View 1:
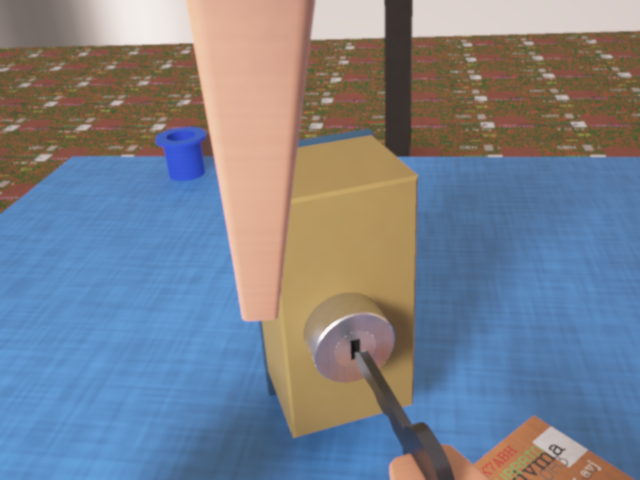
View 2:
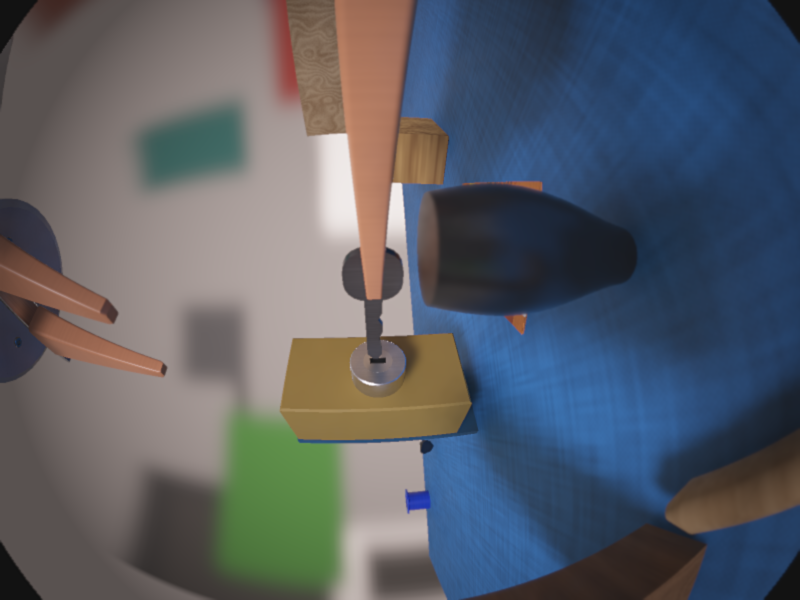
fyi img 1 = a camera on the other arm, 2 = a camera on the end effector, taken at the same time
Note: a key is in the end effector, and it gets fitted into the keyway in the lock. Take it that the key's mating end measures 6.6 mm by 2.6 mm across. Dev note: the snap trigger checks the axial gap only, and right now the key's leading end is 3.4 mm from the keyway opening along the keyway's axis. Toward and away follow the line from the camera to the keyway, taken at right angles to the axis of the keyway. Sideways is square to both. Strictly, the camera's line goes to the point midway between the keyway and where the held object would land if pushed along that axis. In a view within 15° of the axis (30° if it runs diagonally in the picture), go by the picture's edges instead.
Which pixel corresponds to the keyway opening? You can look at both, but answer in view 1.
[355, 349]
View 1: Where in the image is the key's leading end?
[359, 354]
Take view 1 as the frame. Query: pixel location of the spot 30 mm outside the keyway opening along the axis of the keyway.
[398, 422]
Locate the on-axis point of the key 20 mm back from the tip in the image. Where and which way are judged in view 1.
[387, 402]
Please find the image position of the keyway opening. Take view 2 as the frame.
[377, 360]
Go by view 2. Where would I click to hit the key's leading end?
[375, 356]
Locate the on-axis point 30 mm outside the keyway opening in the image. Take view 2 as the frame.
[376, 311]
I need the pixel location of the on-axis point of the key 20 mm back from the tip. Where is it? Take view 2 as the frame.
[374, 324]
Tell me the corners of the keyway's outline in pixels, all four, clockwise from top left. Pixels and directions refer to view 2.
[369, 358], [385, 357], [386, 363], [369, 363]
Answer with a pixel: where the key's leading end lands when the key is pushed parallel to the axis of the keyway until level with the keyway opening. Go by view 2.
[375, 360]
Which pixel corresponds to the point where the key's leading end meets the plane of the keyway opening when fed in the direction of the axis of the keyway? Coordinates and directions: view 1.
[355, 347]
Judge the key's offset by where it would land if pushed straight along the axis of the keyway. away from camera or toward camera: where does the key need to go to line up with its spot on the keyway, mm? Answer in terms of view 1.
away from camera, 1 mm
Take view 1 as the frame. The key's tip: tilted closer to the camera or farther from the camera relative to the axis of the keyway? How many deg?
0 degrees
